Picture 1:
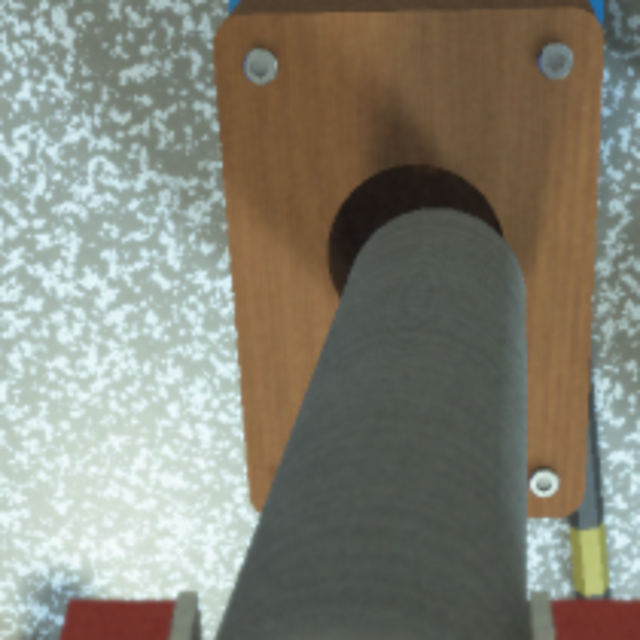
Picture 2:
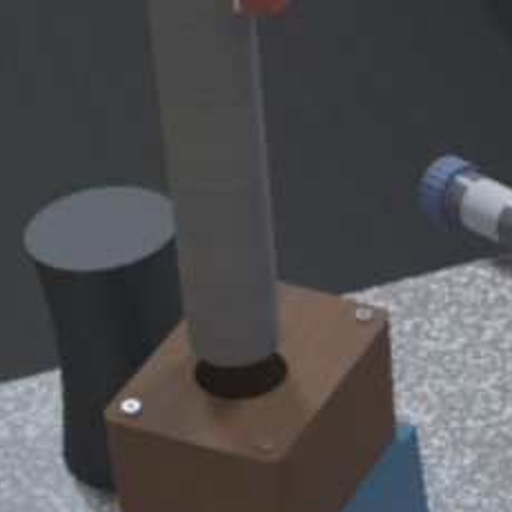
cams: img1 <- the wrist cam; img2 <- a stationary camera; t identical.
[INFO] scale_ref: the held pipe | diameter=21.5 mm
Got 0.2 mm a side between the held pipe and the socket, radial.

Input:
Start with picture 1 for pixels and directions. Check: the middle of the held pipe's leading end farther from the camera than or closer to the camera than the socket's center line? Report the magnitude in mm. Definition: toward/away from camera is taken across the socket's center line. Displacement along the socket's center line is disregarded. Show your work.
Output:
Picture 1: leading end at [436, 299], socket at [416, 256]
Picture 2: leading end at [234, 336], socket at [240, 371]
Let g be the gap along the axis, d the offset away from picture 1's camera, and s the offset to the right in picture 1
s ≈ 2.8 mm
In picture 1 it looks 4.8 mm out along the axis: 0.28 g + 0.96 d - 0.02 s = 4.8
In picture 2 it looks 8.1 mm out along the axis: 0.8 g + 0.49 d + 0.34 s = 8.1
Solving: g = 7.1 mm, d = 3.0 mm
=> 3.0 mm farther
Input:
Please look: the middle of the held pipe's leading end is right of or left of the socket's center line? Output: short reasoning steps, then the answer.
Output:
Leading end at [436, 299], socket at [416, 256]
Gap along the axis ≈ 7.1 mm
Pushed straight in, it lands at [437, 282]
Its miss has a component of 22.7 px right
Scale that way ≈ 8.09 px/mm
Offset = 22.7 / 8.09 = 2.8 mm
=> Right
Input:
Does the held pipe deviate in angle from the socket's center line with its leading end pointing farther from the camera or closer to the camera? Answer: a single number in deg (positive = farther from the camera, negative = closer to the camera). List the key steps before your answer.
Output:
Leading end at [436, 299]
50 mm back along its center line: [410, 448]
If it were straight, that would be at [429, 468]
The difference has a component of 18.5 px closer to the camera
At about 10.03 px/mm, that's 18.5 / 10.03 = 1.8 mm
Its tail end leans asin(1.8 / 50) = 2° that way, so its leading end points farther from the camera
=> +2
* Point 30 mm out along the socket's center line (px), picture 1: [409, 337]
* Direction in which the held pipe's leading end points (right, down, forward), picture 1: [0.07, -0.50, 0.86]
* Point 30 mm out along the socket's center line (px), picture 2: [228, 264]
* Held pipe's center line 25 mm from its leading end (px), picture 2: [226, 250]
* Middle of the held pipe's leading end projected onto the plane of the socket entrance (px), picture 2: [237, 361]
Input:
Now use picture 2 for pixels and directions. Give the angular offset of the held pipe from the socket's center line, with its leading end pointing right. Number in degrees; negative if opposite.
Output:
-1
